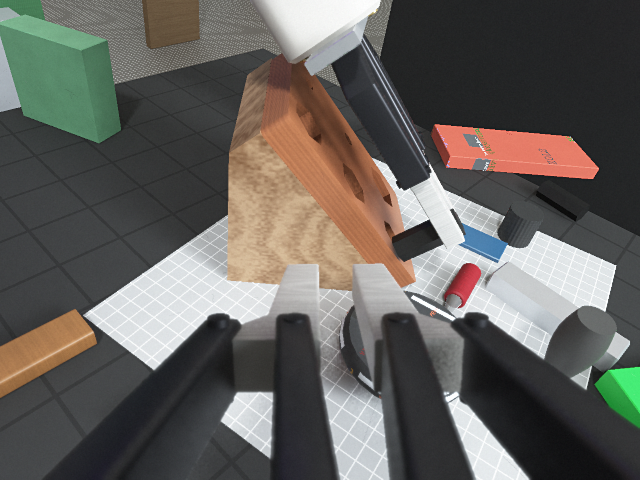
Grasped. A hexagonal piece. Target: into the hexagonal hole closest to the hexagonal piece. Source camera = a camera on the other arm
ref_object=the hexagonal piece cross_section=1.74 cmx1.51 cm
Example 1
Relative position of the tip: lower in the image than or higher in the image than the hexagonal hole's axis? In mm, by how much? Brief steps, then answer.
Tip at (397, 249), hexagonal hole at (390, 233)
Gap along the axis ≈ 2.2 mm
Pushed straight in, it lands at (394, 250)
Its miss has a component of 17.3 px down in the image
Scale that way ≈ 1.57 px/mm
Offset = 17.3 / 1.57 = 11.0 mm
Final answer: lower, 11.0 mm
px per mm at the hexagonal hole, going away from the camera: 0.3
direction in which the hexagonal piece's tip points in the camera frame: [-0.83, 0.42, 0.38]
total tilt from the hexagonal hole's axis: 0°
